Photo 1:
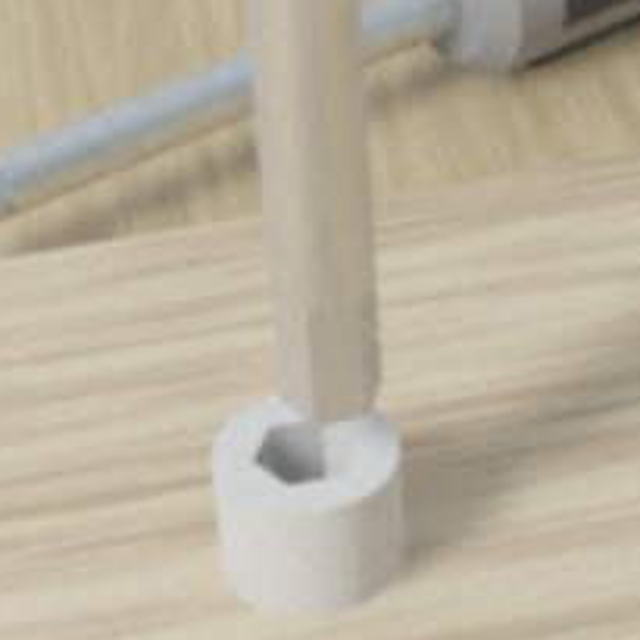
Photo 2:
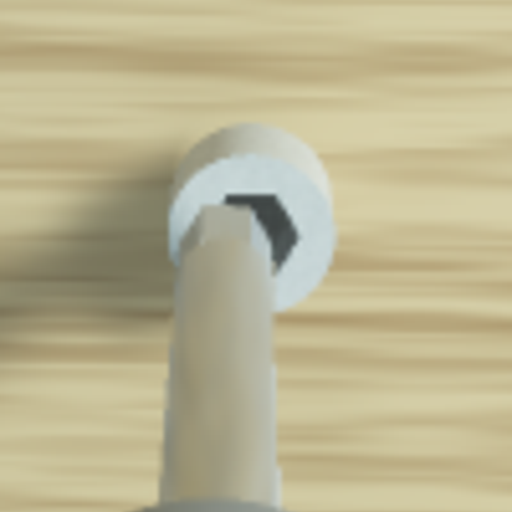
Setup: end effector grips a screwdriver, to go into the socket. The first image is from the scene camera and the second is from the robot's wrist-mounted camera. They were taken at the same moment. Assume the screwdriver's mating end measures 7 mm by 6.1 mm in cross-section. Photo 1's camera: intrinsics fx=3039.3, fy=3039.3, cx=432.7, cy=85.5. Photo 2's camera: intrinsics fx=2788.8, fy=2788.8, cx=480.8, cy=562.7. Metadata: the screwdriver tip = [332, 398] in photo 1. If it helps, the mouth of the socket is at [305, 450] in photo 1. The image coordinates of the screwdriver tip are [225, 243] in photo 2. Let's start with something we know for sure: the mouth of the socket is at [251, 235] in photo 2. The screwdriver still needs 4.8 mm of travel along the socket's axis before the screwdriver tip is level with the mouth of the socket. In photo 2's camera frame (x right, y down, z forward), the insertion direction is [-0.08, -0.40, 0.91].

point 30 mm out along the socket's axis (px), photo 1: [276, 85]
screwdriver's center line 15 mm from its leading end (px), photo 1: [319, 218]
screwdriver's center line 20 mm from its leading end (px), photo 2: [223, 328]
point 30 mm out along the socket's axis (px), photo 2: [251, 365]
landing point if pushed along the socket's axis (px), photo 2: [226, 225]
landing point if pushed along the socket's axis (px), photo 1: [336, 453]
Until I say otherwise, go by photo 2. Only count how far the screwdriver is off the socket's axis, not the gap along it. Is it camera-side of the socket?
Yes.
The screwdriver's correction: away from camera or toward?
Away from the camera.
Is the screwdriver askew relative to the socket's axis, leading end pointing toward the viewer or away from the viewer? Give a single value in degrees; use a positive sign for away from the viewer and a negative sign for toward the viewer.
0
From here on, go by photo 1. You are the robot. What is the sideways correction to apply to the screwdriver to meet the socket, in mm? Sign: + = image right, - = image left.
-2.1 mm
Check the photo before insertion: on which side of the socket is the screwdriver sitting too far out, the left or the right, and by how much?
The right, 2.1 mm
